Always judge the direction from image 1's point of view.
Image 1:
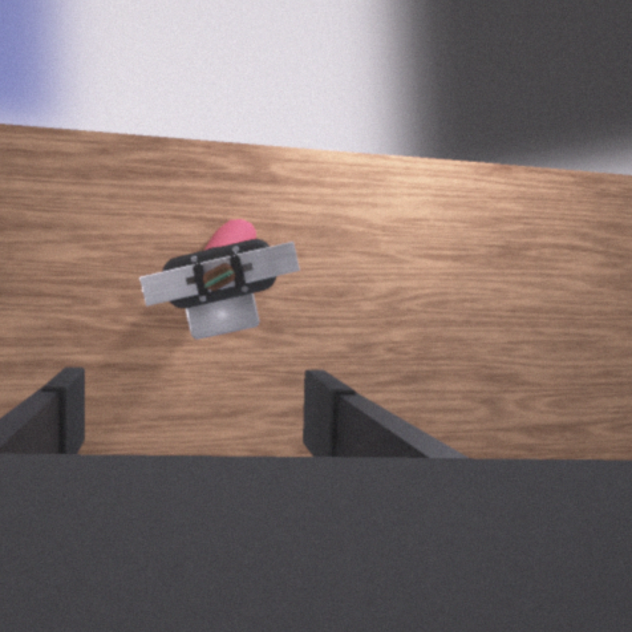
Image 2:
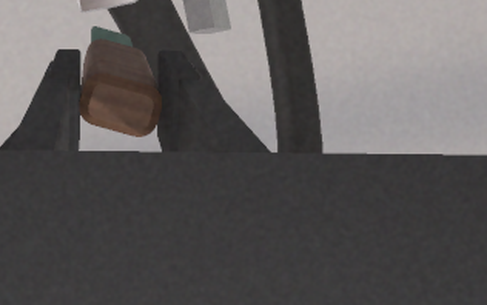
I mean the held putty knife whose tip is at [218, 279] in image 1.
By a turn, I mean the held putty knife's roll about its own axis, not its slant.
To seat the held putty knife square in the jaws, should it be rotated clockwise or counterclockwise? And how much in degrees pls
clockwise, 15°

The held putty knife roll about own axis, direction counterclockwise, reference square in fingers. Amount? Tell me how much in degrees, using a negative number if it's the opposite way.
15
